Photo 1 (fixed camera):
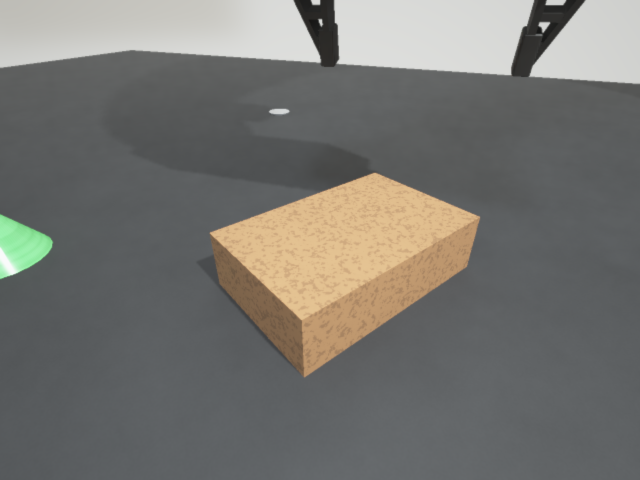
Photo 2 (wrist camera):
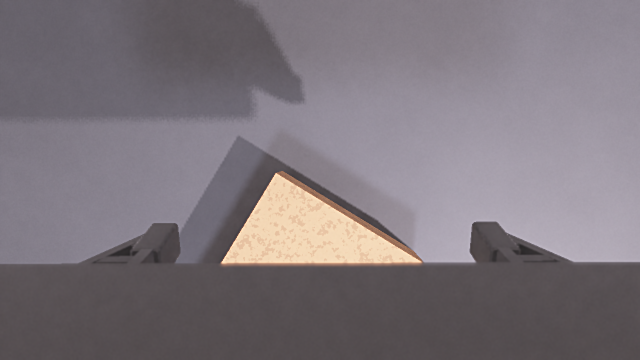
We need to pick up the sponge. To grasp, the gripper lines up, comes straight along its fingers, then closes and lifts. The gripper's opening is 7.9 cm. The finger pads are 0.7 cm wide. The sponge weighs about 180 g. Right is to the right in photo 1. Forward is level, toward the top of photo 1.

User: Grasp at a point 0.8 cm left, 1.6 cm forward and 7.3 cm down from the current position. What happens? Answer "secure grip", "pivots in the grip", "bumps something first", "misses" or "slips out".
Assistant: slips out
